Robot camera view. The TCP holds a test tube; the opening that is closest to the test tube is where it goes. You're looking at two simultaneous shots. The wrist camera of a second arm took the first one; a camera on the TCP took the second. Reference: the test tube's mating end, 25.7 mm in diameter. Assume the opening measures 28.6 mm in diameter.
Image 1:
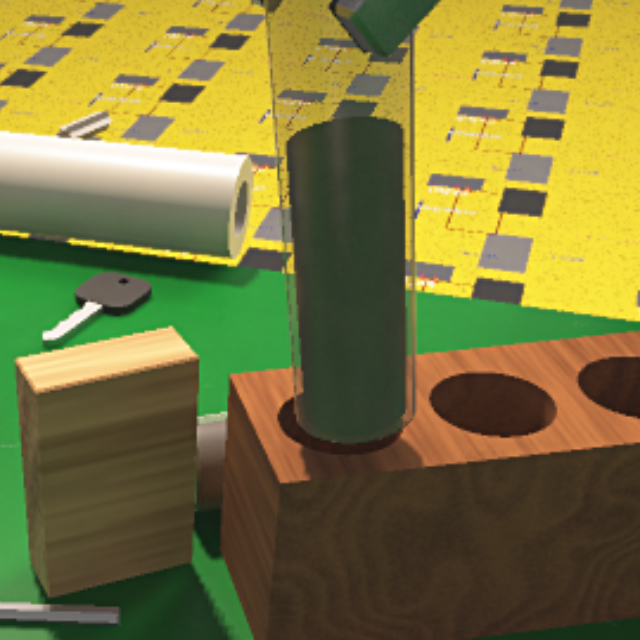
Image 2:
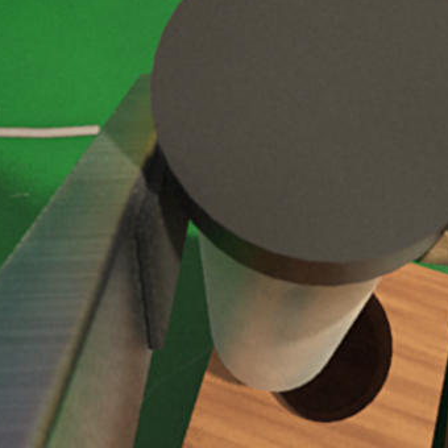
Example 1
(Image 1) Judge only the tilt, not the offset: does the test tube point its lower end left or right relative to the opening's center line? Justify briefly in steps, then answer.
Lower end at (355, 414)
50 mm back along its center line: (346, 190)
If it were straight, that would be at (385, 190)
The difference has a component of 39.5 px left
At about 5.29 px/mm, that's 39.5 / 5.29 = 7.5 mm
Its top leans asin(7.5 / 50) = 9° that way, so its lower end points right
Answer: Right
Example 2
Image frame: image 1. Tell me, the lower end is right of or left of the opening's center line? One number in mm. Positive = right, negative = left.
+3.1
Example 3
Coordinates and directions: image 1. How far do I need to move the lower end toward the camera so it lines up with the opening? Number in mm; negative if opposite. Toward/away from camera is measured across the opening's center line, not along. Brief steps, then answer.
Lower end at (355, 414), opening at (340, 420)
Gap along the axis ≈ 7.9 mm
Pushed straight in, it lands at (351, 445)
Its miss has a component of 24.1 px toward the camera
Scale that way ≈ 2.41 px/mm
Offset = 24.1 / 2.41 = 10.0 mm
Answer: -10.0
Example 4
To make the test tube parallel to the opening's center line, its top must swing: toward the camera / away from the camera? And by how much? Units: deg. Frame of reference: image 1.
0°
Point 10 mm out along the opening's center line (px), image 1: (345, 381)
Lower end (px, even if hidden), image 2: (274, 319)
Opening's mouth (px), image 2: (323, 341)
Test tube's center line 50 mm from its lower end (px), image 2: (288, 253)
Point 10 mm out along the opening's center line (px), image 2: (323, 339)
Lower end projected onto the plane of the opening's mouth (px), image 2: (276, 321)
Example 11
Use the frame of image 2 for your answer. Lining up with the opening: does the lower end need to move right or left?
Right
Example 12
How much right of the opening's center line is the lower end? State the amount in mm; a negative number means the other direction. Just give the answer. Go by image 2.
-9.8
